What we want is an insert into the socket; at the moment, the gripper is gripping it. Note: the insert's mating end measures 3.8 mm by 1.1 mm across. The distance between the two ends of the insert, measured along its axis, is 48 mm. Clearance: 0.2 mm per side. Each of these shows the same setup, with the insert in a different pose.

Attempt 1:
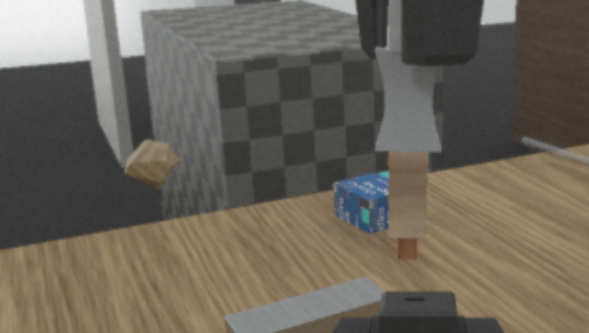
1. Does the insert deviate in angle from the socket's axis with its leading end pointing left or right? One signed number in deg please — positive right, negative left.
-0.7
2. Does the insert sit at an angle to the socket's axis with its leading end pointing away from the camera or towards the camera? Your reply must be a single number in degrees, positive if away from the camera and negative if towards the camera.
5.4

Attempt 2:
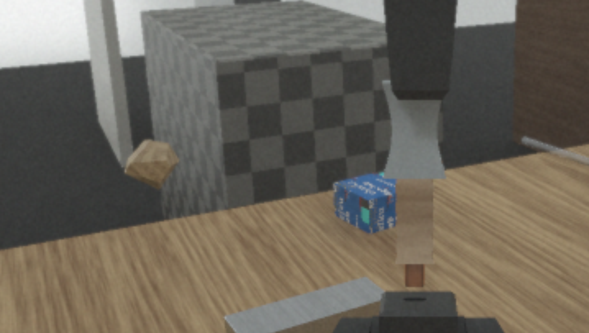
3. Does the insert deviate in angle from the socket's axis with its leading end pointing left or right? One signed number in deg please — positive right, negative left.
0.0
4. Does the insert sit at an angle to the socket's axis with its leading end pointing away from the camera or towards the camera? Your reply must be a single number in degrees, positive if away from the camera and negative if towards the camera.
0.0

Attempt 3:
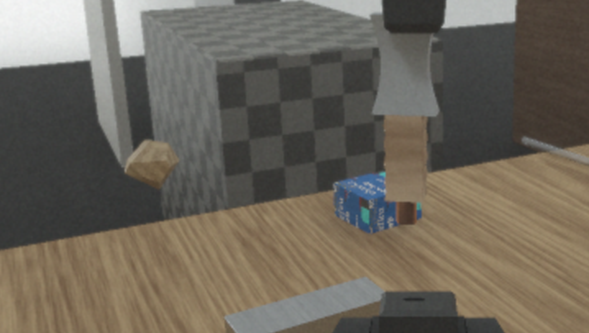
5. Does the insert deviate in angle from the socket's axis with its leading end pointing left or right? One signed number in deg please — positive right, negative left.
0.3
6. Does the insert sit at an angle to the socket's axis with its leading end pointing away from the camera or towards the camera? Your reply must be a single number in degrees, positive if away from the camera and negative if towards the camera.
5.4
